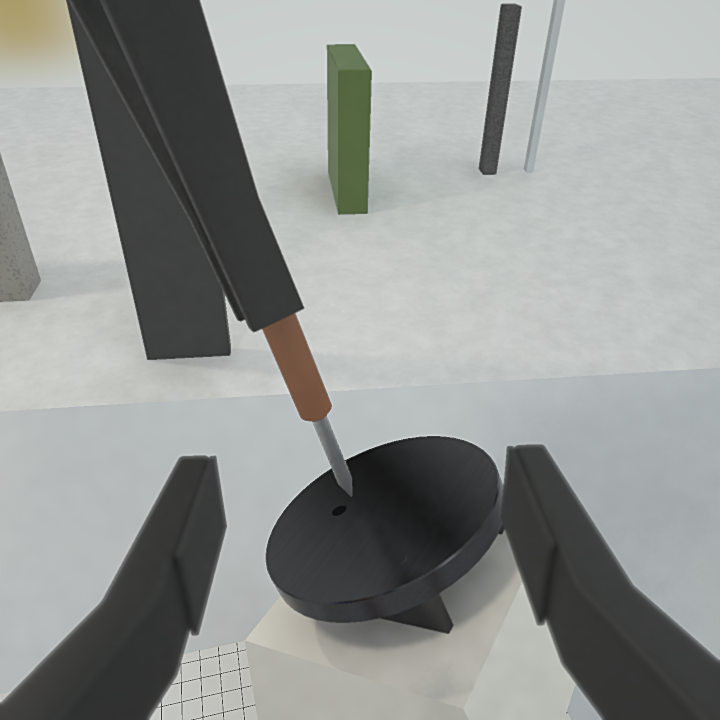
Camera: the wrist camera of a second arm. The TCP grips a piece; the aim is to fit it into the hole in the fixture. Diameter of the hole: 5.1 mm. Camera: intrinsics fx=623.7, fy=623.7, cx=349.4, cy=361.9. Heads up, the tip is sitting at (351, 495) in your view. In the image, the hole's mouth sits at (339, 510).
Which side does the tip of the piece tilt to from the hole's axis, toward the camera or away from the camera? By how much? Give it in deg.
12° away
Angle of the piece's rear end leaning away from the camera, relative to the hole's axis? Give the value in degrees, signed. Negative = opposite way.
-12
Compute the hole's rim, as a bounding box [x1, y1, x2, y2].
[331, 505, 346, 516]
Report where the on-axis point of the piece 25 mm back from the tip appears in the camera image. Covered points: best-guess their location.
(327, 437)
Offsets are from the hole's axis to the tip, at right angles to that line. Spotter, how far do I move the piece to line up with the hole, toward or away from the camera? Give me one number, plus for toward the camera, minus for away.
+4 mm
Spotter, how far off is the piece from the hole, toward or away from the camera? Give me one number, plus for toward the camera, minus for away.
-4 mm
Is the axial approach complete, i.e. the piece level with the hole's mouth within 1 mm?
yes
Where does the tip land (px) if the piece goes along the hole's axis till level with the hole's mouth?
(351, 496)
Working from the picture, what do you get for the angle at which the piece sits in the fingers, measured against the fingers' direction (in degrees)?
12
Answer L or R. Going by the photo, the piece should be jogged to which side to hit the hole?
L
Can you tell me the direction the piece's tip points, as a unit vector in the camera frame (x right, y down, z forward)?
[0.29, 0.81, 0.51]
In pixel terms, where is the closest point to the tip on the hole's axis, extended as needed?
(338, 510)
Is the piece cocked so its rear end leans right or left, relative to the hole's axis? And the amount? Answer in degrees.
2° right
